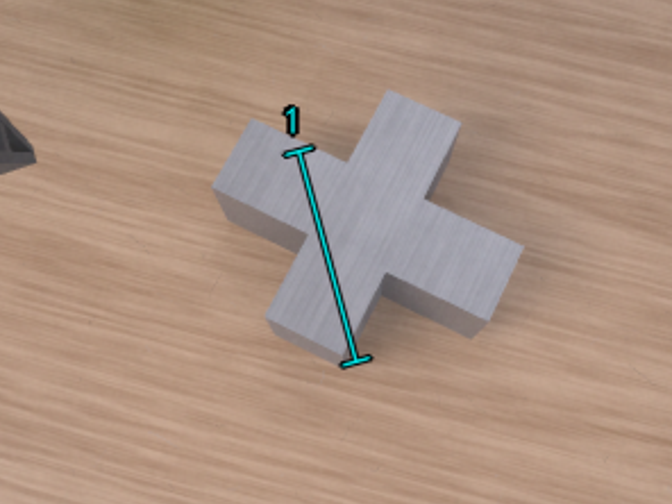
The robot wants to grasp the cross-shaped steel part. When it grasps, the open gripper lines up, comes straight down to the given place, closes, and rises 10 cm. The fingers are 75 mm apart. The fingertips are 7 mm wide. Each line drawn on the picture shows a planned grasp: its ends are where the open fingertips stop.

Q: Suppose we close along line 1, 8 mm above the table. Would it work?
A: Yes
